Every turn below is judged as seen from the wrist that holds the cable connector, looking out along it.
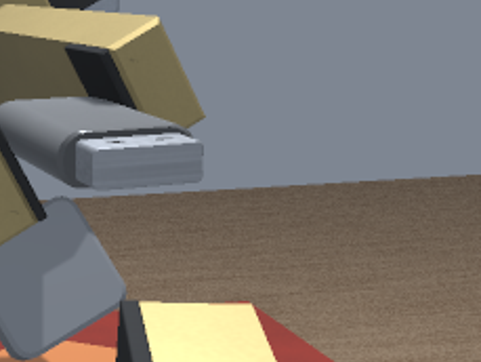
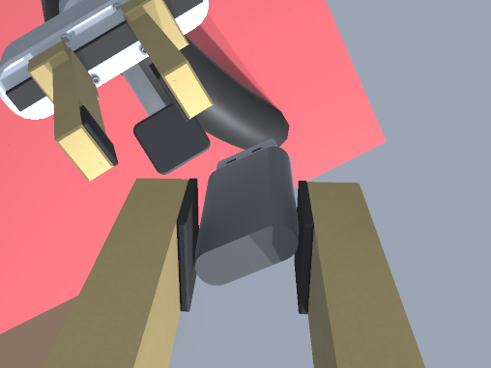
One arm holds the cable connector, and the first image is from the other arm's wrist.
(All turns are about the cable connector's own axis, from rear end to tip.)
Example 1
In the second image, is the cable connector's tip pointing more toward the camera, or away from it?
away

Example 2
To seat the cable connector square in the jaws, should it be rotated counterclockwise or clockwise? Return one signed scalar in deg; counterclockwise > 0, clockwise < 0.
-27

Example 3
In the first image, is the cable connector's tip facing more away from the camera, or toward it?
toward
